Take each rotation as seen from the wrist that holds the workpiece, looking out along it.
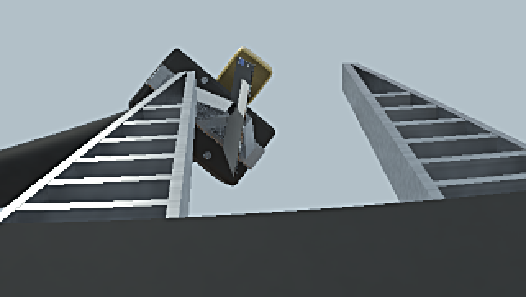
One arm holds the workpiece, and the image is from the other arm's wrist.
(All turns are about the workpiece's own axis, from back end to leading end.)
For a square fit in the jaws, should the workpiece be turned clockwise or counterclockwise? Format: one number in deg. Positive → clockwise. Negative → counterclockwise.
-31
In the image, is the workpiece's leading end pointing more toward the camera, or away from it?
toward
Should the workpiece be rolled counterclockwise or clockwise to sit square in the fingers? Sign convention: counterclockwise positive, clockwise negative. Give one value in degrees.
31
